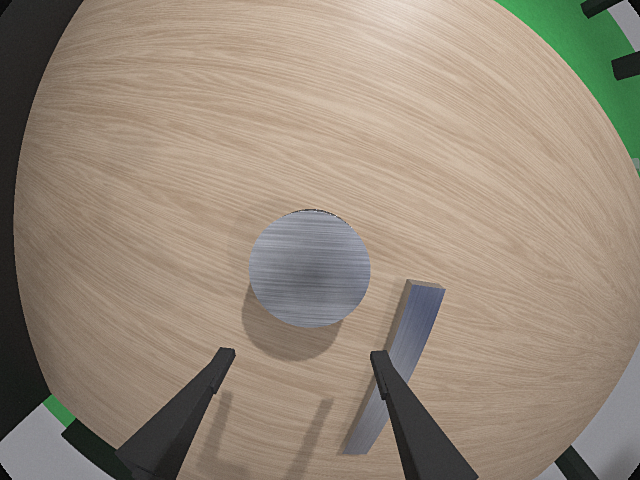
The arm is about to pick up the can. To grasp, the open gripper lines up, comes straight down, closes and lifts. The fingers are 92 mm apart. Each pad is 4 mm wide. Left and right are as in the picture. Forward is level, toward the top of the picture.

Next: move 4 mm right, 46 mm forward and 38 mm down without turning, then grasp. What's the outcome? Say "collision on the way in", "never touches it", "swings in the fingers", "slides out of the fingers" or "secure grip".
secure grip

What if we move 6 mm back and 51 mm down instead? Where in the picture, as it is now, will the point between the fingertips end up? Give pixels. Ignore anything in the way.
(305, 327)

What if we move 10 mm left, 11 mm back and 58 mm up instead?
(274, 435)
